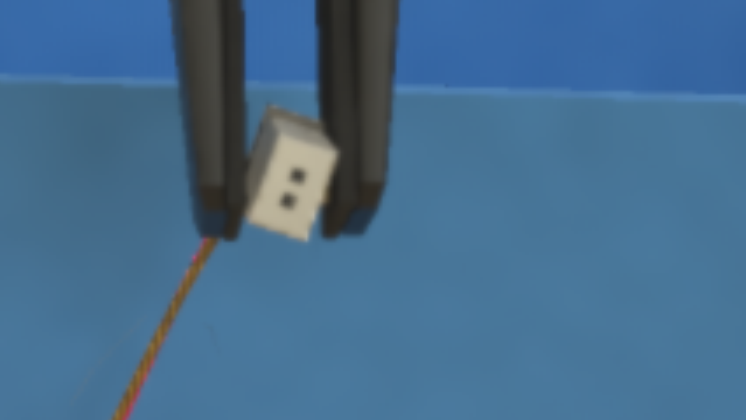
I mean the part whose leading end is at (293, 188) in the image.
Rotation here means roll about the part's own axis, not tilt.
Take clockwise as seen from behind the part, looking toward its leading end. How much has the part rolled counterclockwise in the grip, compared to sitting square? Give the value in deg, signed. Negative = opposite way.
19.8

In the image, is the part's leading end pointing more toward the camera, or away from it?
Toward

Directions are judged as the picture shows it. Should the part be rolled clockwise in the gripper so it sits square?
No

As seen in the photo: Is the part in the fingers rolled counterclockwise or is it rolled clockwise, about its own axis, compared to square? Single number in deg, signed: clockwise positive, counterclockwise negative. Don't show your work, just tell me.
19.8
